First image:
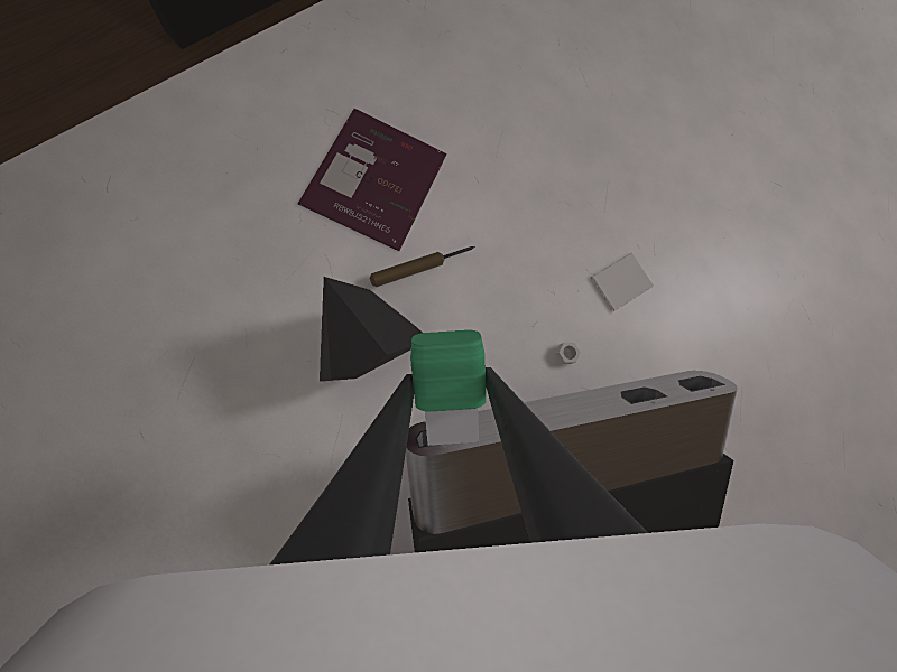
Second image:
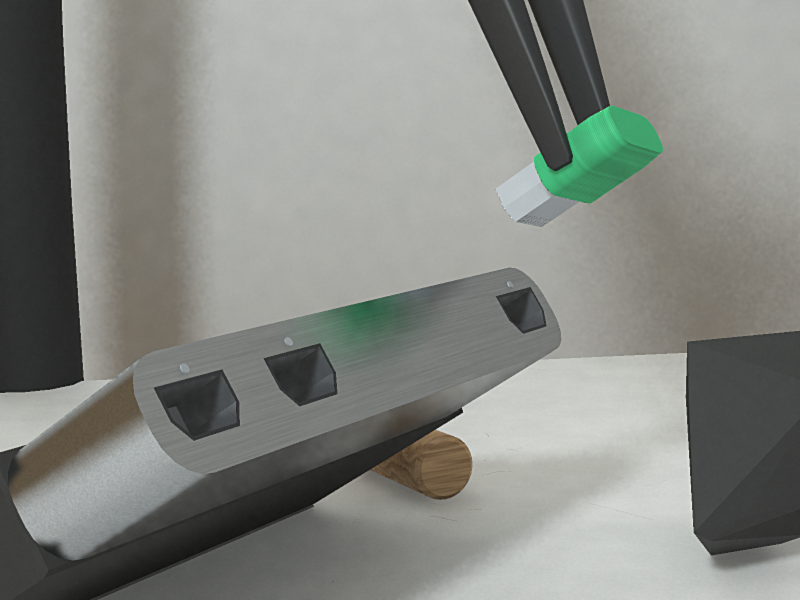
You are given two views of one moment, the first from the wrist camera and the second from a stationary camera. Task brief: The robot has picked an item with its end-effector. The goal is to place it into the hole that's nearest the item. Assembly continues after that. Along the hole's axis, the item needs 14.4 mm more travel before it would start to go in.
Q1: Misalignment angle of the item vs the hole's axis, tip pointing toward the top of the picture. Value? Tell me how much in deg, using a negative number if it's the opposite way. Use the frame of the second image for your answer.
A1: 0.0
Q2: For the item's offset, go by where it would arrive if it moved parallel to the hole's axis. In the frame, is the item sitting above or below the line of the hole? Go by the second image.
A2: Above
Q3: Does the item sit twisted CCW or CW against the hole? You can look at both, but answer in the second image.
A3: It sits twisted 13.0° CW.
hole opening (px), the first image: [438, 435]
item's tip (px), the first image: [453, 436]
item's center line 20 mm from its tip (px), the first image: [449, 386]
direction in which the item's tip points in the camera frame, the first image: [0.06, 0.94, 0.35]
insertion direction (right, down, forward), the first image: [0.06, 0.94, 0.35]
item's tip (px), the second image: [521, 209]
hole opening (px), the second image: [524, 310]
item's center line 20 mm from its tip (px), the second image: [579, 168]
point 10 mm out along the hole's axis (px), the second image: [552, 292]
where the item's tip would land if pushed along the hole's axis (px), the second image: [480, 237]
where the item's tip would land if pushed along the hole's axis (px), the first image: [455, 468]
